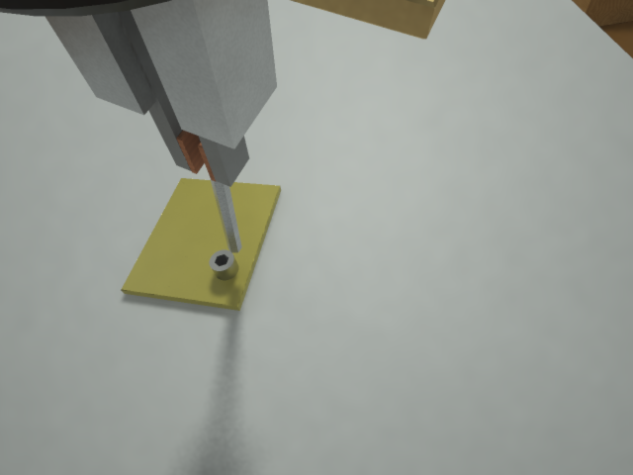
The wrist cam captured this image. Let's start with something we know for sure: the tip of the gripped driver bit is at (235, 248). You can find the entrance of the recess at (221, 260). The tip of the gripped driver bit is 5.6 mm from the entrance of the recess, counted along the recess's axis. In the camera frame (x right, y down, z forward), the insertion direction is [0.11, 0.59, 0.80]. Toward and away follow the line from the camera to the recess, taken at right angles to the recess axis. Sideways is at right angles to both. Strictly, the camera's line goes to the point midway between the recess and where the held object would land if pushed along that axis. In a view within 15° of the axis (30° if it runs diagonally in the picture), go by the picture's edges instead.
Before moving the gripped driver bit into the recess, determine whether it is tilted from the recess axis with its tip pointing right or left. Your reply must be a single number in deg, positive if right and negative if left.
-6

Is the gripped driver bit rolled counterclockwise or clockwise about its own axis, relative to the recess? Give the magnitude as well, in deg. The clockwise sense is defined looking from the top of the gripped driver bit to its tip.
13° clockwise

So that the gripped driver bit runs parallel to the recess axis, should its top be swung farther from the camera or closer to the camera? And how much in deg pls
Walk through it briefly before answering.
Tip at (235, 248)
30 mm back along its center line: (226, 210)
If it were straight, that would be at (215, 206)
The difference has a component of 7.0 px closer to the camera
At about 1.77 px/mm, that's 7.0 / 1.77 = 4.0 mm
Its top leans asin(4.0 / 30) = 8° that way, so its tip points farther from the camera
So: 8° farther
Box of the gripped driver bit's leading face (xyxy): [228, 243, 241, 253]
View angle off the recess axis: 38°
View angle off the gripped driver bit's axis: 32°
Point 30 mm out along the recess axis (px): (200, 221)
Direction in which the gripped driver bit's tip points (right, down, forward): [-0.05, 0.54, 0.84]
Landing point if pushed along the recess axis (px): (238, 254)
